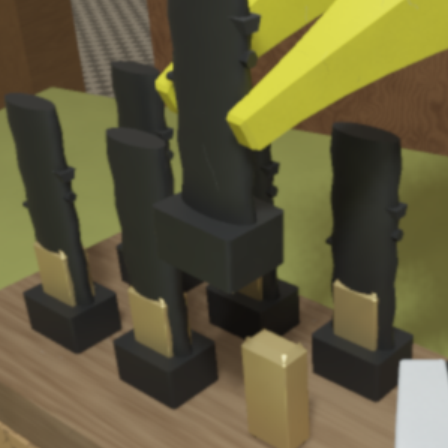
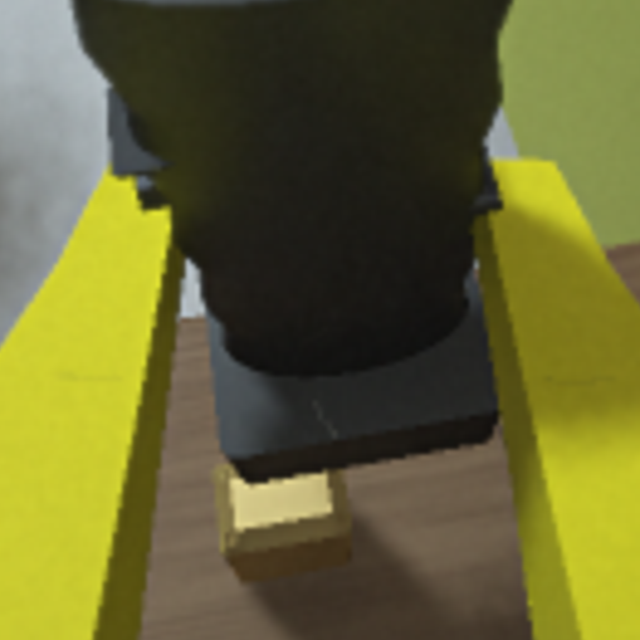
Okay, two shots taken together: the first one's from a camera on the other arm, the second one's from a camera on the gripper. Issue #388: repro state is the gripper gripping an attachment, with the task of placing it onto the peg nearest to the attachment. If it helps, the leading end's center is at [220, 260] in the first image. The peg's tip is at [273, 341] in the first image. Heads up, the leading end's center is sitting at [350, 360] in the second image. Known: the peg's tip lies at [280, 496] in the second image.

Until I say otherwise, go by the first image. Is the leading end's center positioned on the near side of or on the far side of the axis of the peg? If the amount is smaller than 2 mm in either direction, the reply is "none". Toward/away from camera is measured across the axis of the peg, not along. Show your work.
Leading end at [220, 260], peg at [273, 341]
Gap along the axis ≈ 23.2 mm
Pushed straight on, it lands at [228, 341]
Its miss has a component of 3.3 px to the far side
Scale that way ≈ 2.32 px/mm
Offset = 3.3 / 2.32 = 1.4 mm
Final answer: none

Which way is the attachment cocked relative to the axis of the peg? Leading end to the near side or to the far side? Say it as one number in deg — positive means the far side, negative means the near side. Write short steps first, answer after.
If it were straight, the attachment would be seen about 61° from end-on
It's seen about 59° from end-on
Its top leans 61 - 59 = 2° to the near side, so its leading end points to the far side
Final answer: 2

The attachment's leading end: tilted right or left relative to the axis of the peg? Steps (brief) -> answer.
Leading end at [220, 260]
50 mm back along its center line: [209, 45]
If it were straight, that would be at [201, 43]
The difference has a component of 8.5 px right
At about 5.04 px/mm, that's 8.5 / 5.04 = 1.7 mm
Its top leans asin(1.7 / 50) = 2° that way, so its leading end points left
Final answer: Left

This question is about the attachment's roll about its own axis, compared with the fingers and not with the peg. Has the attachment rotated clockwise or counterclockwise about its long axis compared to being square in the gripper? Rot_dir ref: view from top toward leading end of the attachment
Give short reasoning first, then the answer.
Across its leading end, its midline runs from [191, 276] to [248, 245]
Square in the fingers, that would run from [187, 273] to [252, 247]
So it's rolled about 9° counterclockwise
Final answer: Counterclockwise
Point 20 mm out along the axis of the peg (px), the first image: [270, 271]
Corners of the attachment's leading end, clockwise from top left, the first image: [155, 257], [212, 228], [286, 262], [230, 296]
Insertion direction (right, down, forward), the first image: [0.01, 0.83, 0.56]
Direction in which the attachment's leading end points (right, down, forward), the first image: [-0.03, 0.81, 0.58]
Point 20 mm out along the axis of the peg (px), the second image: [272, 460]
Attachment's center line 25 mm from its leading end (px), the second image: [339, 279]
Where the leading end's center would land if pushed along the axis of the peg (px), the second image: [348, 414]
